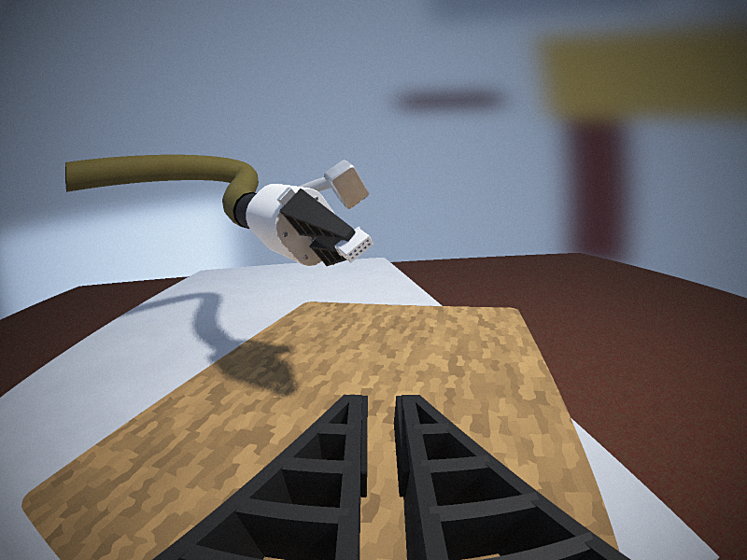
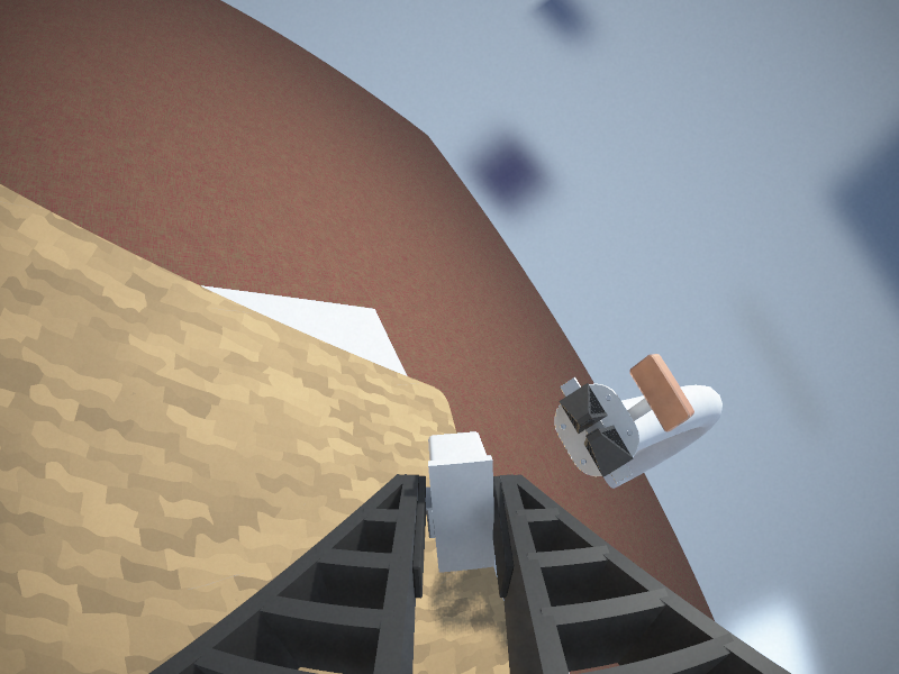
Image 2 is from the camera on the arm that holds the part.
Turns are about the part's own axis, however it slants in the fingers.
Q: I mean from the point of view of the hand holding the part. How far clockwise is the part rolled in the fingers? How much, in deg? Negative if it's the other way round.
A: -5
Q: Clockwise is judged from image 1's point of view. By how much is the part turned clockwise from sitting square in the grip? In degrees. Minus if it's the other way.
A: 5
